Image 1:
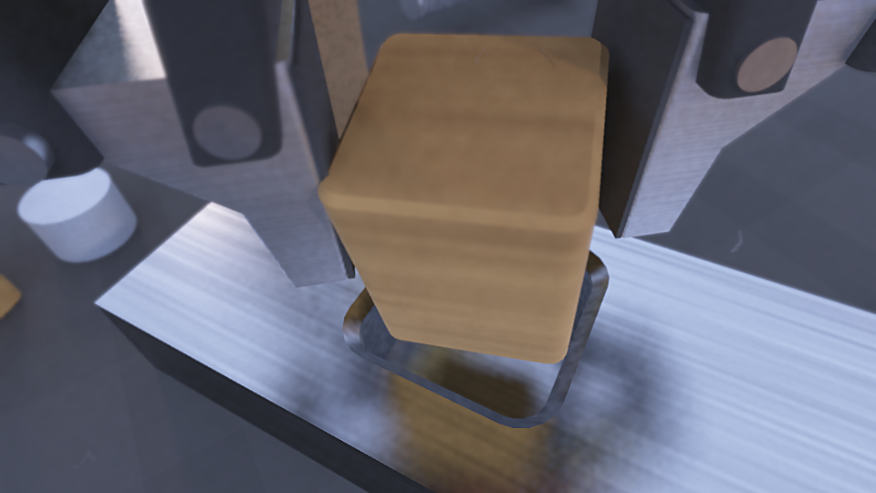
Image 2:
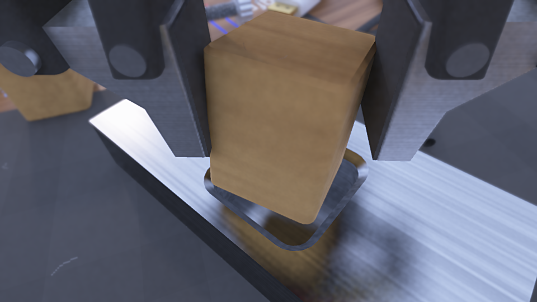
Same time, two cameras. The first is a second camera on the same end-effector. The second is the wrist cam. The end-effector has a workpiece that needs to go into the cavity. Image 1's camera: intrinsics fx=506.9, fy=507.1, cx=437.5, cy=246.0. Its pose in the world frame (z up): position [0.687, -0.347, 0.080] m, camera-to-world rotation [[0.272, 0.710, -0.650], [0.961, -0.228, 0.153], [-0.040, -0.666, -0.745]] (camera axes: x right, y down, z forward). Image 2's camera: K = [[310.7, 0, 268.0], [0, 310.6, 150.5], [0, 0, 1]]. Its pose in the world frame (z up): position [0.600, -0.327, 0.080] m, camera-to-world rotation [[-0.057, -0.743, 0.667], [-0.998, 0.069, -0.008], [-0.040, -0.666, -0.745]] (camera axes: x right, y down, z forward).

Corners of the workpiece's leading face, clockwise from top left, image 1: x=429, y=205, x=573, y=220, x=559, y=361, x=392, y=334

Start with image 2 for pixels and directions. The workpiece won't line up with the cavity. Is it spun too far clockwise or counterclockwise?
It's spun 14° too far counterclockwise.

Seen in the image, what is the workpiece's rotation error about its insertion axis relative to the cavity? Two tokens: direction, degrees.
anticlockwise 14
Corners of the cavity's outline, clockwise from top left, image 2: x=204, y=179, x=278, y=117, x=366, y=165, x=297, y=249
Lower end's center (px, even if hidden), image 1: x=487, y=274
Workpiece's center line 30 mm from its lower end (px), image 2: x=298, y=45

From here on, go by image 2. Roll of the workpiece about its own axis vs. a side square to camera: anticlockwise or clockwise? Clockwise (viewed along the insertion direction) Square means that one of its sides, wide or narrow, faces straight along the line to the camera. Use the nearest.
Clockwise
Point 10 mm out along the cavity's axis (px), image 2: x=286, y=144
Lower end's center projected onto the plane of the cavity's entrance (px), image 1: x=486, y=286
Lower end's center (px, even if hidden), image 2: x=279, y=170
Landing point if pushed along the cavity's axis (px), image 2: x=280, y=177
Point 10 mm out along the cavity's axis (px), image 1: x=480, y=251
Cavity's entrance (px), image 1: x=479, y=296

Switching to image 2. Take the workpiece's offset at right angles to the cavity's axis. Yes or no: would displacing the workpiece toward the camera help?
No
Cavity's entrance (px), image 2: x=286, y=172

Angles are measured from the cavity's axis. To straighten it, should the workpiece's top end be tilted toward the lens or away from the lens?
Toward the lens, 7 degrees.
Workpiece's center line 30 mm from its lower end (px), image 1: x=471, y=117

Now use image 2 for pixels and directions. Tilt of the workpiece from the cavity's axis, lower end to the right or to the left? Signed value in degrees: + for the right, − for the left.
-7

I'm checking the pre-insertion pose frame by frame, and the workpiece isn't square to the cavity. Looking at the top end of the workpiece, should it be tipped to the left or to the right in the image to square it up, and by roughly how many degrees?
To the left, about 7°

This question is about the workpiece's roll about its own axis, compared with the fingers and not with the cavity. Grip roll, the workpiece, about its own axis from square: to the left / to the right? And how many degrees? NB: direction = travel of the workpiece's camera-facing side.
Left, 22 degrees
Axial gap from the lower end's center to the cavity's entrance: 2.7 mm

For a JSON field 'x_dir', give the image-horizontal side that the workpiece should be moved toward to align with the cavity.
right

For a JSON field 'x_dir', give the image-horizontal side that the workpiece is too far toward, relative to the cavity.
left
